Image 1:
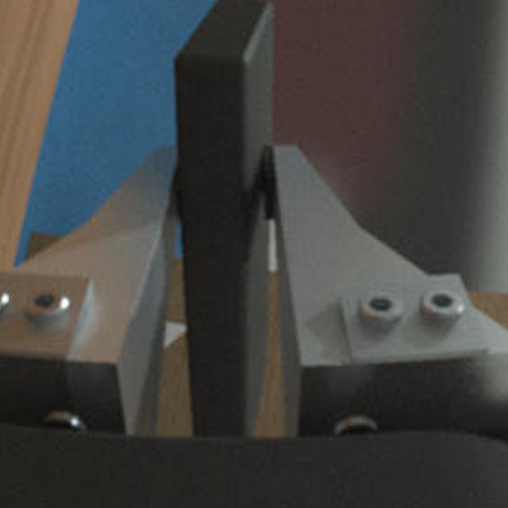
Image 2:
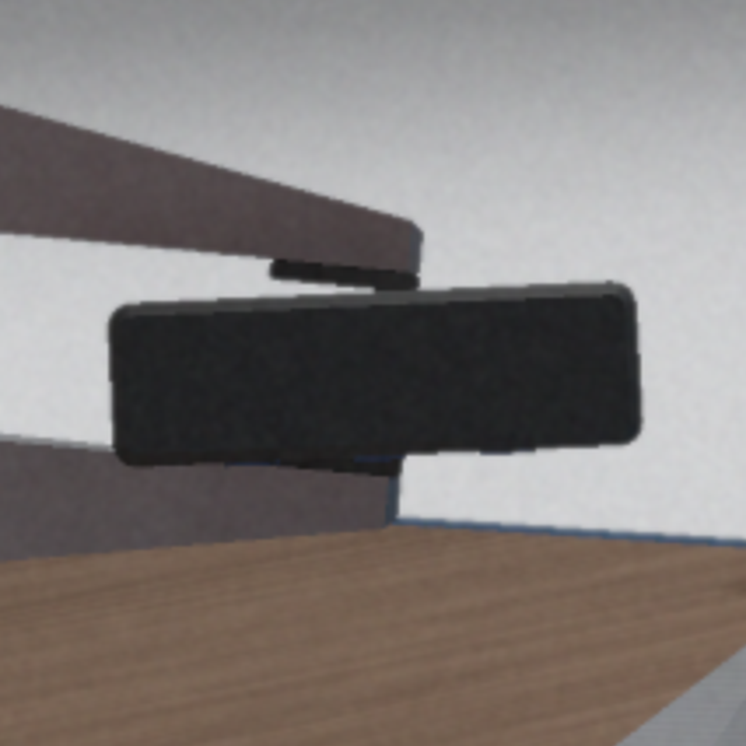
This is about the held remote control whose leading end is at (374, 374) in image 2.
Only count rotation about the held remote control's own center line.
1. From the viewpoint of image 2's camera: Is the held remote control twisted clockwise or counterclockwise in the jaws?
Counterclockwise
